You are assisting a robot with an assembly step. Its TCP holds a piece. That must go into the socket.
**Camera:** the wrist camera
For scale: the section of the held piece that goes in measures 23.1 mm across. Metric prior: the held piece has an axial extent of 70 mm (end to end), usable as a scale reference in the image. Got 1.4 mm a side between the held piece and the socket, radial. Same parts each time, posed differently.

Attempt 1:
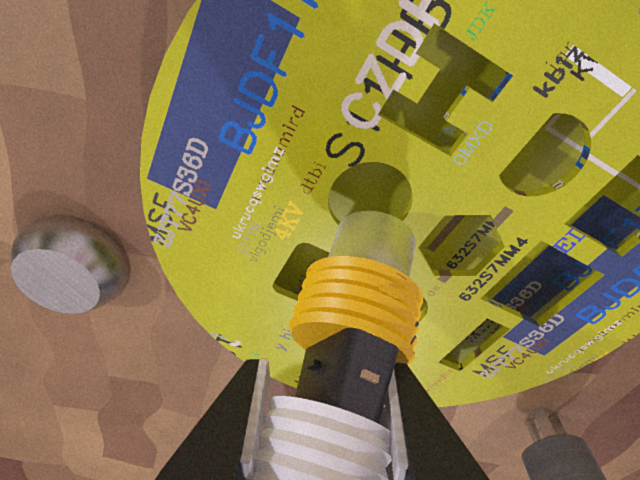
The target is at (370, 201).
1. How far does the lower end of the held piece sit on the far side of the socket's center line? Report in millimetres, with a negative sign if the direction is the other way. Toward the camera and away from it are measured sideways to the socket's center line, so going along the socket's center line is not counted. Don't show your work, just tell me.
6.0

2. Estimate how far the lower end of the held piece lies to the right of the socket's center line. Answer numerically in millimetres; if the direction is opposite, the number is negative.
0.2

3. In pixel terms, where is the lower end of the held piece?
(376, 235)

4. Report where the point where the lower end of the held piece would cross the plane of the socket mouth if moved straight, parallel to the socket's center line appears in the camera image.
(373, 217)

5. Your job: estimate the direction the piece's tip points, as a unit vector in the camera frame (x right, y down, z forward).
[0.27, -0.79, 0.55]

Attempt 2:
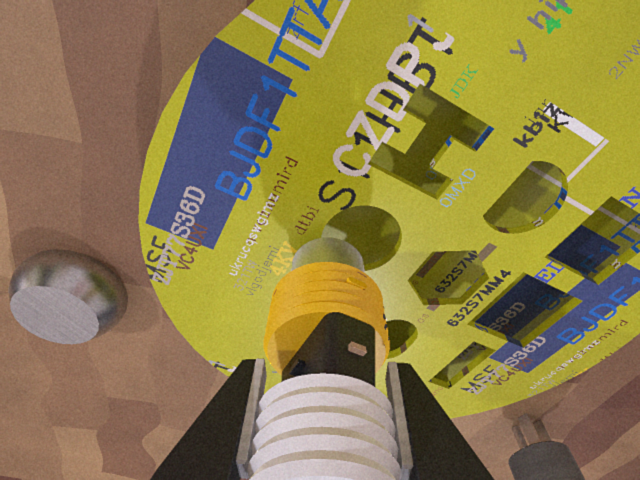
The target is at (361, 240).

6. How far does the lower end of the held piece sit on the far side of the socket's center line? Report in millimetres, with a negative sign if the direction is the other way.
5.7

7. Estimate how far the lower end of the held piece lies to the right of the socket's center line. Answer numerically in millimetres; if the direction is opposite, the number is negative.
-11.6

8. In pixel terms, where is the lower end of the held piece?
(327, 265)

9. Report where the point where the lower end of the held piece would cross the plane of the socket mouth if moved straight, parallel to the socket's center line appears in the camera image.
(327, 257)

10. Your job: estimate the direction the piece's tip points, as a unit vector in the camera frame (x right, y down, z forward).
[0.03, -0.56, 0.83]

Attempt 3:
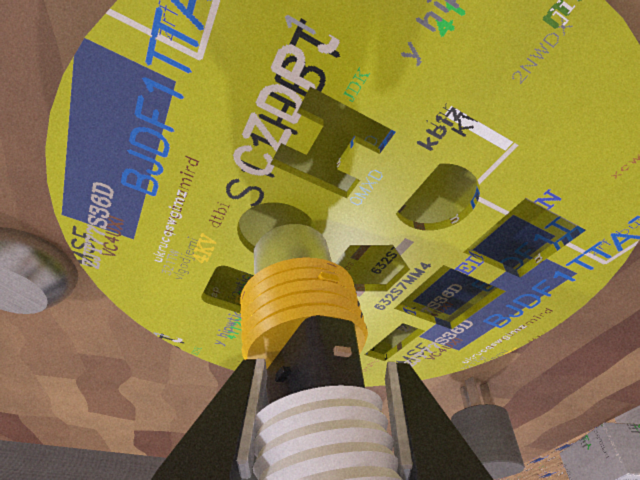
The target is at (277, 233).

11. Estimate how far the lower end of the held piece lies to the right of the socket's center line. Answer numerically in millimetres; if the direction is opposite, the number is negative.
4.9

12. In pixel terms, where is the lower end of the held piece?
(290, 250)

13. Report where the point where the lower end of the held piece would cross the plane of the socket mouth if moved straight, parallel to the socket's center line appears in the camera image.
(292, 235)

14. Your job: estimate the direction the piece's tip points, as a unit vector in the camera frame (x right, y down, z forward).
[-0.17, -0.68, 0.72]

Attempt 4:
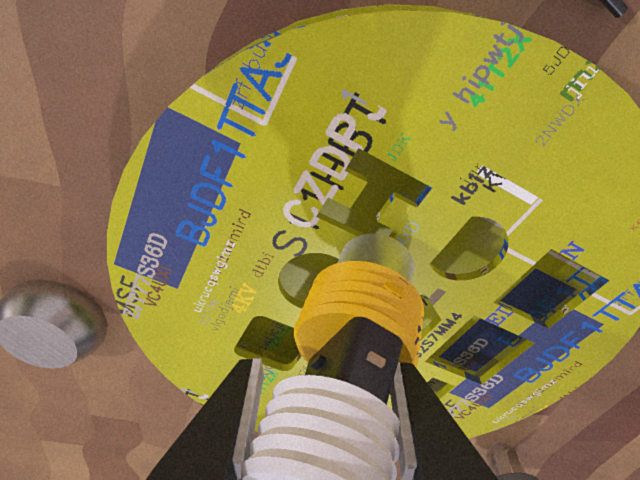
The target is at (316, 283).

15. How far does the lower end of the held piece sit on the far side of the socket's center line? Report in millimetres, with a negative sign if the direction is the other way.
-10.8

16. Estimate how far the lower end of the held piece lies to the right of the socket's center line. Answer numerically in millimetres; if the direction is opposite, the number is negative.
20.4

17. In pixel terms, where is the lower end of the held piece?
(377, 261)

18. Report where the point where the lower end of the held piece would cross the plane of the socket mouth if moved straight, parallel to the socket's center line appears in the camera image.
(376, 255)

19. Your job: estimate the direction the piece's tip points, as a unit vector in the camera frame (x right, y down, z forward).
[0.29, -0.60, 0.75]

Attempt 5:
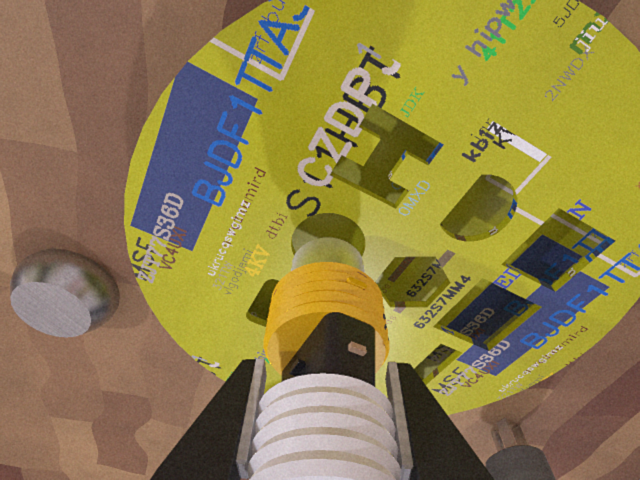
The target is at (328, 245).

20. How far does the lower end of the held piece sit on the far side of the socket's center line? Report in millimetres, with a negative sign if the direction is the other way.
0.0

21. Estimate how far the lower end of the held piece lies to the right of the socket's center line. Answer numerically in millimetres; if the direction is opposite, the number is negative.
0.0

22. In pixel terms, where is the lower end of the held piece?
(327, 265)

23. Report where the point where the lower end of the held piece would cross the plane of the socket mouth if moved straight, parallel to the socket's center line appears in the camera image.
(328, 245)

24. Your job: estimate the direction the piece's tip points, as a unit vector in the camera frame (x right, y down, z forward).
[0.03, -0.56, 0.83]

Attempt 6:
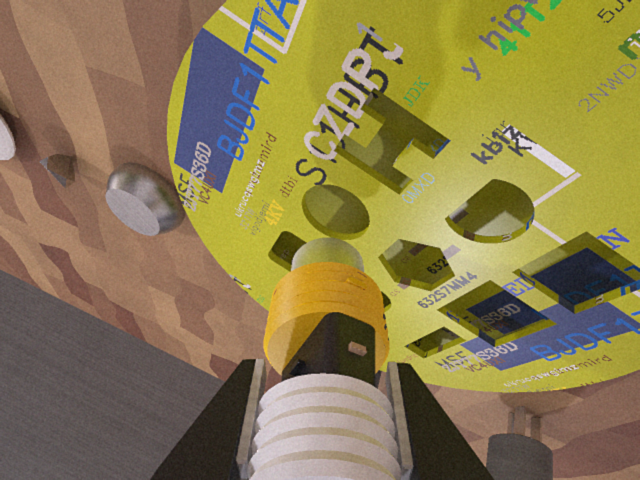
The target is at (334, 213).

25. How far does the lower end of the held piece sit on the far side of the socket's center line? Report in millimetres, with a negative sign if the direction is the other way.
0.2

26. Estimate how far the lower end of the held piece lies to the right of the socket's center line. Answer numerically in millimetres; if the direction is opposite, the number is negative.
6.0

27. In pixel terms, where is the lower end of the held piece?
(327, 265)

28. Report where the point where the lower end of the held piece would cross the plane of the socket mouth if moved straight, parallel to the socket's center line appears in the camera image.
(349, 221)

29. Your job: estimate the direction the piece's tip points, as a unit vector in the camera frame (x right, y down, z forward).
[0.03, -0.56, 0.83]

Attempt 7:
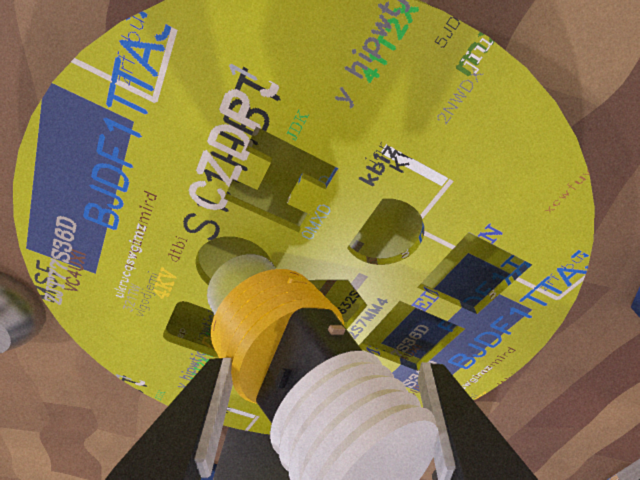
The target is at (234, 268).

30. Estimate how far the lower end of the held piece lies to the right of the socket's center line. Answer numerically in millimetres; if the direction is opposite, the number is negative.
4.0

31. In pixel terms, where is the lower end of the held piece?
(242, 285)

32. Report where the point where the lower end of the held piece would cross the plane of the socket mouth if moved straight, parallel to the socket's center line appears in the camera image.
(247, 268)

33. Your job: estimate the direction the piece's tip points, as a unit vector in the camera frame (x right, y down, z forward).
[-0.52, -0.41, 0.75]

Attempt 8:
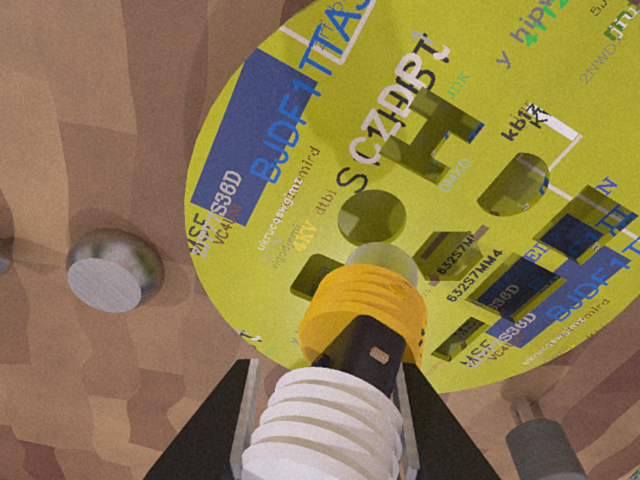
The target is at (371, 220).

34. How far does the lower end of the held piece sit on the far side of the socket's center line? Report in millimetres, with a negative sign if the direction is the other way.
2.1

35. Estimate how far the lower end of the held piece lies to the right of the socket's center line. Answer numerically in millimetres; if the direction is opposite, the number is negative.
0.6

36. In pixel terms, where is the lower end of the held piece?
(382, 271)

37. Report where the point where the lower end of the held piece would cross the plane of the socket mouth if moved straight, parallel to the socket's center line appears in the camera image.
(374, 224)

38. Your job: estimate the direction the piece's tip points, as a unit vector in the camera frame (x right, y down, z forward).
[0.31, -0.52, 0.79]
